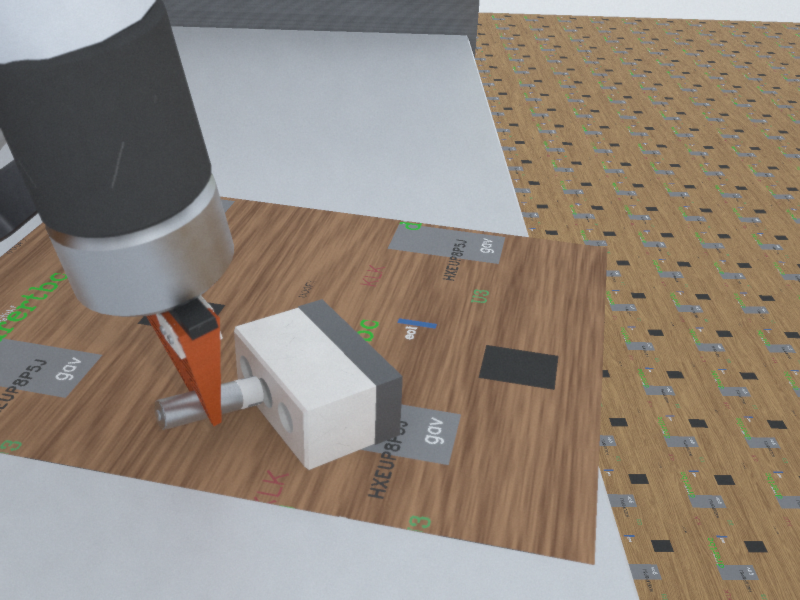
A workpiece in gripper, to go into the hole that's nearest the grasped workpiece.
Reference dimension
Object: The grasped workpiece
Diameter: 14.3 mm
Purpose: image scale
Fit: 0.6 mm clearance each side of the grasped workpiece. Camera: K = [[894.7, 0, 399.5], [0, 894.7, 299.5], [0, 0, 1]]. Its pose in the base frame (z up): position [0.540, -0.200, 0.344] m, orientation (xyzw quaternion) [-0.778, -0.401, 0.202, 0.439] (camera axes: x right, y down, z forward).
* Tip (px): (257, 389)
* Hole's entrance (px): (265, 393)
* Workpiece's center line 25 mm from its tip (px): (210, 402)
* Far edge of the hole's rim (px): (260, 394)
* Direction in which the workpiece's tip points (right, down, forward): [0.81, -0.18, 0.55]
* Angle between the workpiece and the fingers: 72.4 degrees
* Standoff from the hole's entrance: 1 mm
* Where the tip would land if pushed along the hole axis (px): (260, 388)
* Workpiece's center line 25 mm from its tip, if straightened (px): (209, 406)
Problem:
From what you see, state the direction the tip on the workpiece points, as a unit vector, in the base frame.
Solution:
[0.04, 0.99, -0.11]
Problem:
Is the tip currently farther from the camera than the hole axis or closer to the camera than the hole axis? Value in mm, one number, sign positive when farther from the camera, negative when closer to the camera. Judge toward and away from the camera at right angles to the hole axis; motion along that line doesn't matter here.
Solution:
6
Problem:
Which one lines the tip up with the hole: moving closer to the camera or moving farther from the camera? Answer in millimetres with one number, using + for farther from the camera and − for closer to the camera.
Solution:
-6
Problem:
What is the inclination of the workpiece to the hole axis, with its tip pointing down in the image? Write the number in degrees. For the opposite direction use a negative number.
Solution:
4.1
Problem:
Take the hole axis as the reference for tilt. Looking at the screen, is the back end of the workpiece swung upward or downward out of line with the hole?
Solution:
upward
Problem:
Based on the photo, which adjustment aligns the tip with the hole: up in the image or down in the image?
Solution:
Down
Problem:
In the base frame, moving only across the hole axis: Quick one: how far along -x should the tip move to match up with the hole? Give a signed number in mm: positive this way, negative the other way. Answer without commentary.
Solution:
-6
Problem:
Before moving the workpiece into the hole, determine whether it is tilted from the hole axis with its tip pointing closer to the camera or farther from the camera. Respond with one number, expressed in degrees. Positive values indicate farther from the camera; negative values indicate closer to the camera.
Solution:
5.3
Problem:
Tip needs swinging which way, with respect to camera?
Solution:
Toward the camera.
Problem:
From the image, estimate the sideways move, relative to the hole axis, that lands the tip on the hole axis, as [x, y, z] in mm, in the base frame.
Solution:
[6.1, -0.4, 1.6]
